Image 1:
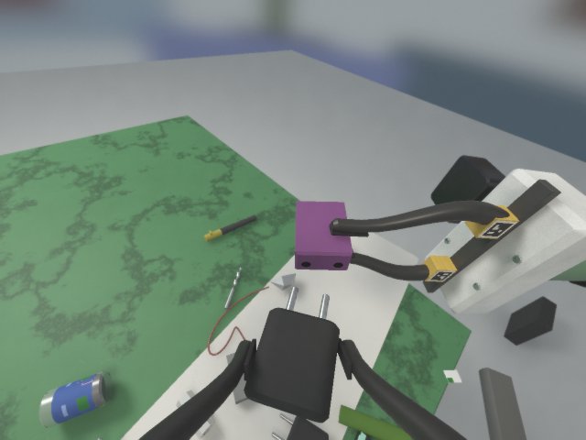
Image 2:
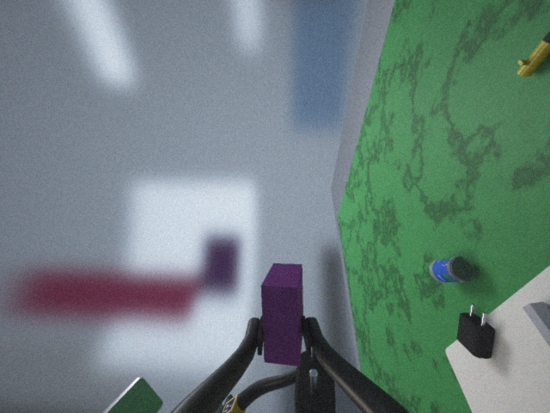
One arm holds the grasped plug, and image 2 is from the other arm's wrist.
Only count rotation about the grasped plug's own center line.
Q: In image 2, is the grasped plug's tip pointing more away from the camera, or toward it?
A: toward
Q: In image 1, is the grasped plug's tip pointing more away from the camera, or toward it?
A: away
